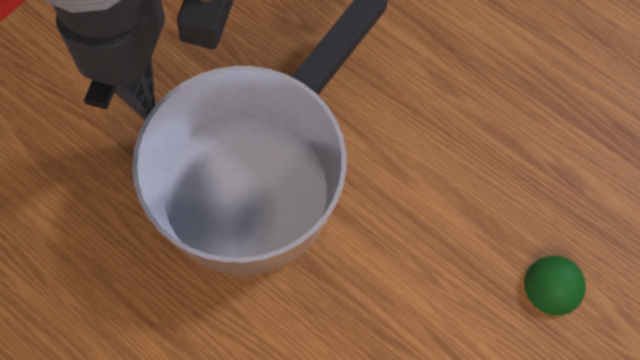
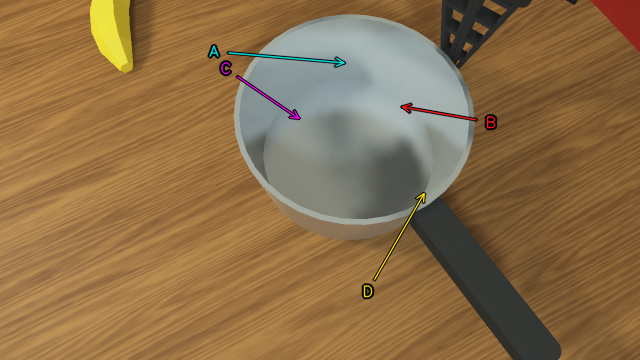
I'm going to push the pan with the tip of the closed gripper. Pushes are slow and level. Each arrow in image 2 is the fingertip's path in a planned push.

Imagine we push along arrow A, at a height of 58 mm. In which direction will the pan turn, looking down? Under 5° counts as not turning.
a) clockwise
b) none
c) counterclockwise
a
